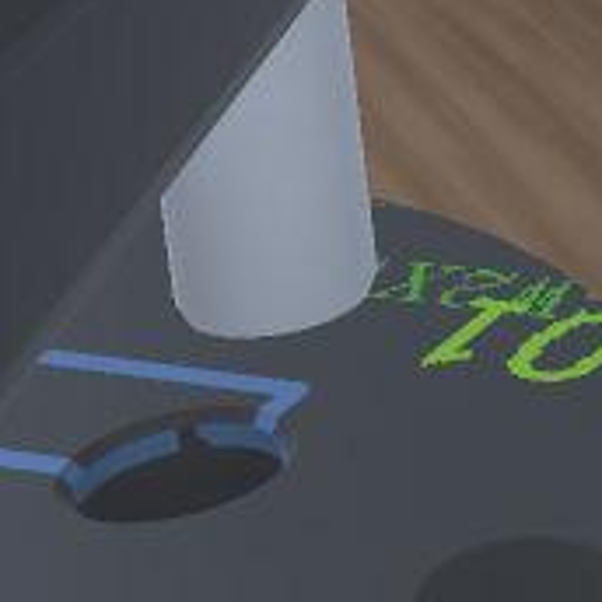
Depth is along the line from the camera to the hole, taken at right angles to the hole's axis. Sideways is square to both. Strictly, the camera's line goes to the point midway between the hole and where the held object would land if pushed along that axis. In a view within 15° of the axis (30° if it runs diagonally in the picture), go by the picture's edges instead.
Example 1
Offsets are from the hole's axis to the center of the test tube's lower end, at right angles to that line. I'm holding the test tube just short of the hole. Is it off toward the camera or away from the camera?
It's off toward the camera.
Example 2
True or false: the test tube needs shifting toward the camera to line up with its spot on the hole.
False
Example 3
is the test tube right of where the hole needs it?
yes
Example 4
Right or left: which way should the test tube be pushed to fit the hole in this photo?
It should be pushed to the left.
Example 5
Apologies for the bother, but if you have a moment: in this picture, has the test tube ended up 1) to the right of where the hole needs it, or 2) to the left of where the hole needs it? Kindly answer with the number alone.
1
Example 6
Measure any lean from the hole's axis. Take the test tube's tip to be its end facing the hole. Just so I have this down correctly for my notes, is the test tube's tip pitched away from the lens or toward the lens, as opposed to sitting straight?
Toward
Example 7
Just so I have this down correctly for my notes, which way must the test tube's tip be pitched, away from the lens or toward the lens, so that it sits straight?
Away
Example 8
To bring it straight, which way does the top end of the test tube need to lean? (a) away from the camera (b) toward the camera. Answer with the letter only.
b
